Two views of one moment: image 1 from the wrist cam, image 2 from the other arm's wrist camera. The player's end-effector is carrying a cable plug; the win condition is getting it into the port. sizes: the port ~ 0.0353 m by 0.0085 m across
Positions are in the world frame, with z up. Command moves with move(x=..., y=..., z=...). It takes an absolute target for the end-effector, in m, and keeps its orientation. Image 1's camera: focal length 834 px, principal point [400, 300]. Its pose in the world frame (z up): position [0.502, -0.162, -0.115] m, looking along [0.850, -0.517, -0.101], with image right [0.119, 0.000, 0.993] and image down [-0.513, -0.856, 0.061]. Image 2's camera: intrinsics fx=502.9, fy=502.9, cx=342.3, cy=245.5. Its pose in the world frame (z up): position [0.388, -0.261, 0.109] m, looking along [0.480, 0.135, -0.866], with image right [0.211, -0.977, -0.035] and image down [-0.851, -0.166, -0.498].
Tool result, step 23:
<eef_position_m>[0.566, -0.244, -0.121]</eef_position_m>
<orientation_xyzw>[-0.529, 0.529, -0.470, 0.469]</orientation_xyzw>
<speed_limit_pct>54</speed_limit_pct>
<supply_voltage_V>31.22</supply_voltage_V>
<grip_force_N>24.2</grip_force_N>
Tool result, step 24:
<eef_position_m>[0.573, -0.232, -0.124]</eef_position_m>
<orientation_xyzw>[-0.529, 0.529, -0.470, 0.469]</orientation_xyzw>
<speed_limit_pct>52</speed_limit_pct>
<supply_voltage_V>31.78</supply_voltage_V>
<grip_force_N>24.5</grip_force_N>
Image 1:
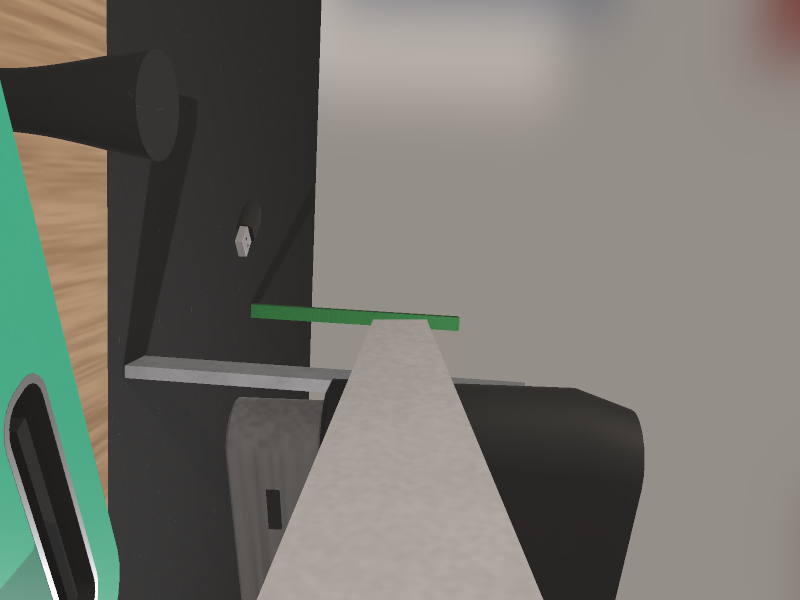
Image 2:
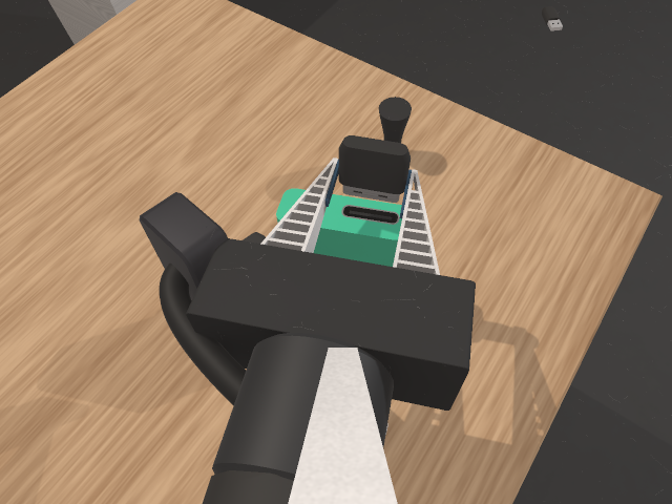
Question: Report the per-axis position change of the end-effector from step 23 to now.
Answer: [0.007, 0.012, -0.003]

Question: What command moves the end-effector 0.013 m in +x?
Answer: move(x=0.586, y=-0.232, z=-0.124)

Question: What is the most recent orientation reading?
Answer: [-0.529, 0.529, -0.470, 0.469]

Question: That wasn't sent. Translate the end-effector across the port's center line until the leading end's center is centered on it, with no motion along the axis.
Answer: move(x=0.575, y=-0.232, z=-0.124)
